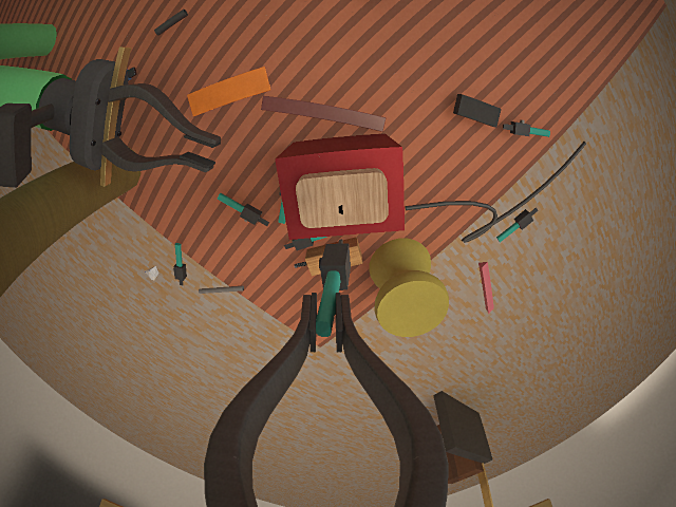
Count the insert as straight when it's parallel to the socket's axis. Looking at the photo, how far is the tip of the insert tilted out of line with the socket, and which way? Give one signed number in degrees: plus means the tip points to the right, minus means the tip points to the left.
5°
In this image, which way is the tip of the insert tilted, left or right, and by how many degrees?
Right, 5 degrees
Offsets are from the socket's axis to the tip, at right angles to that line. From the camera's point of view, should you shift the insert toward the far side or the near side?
The far side
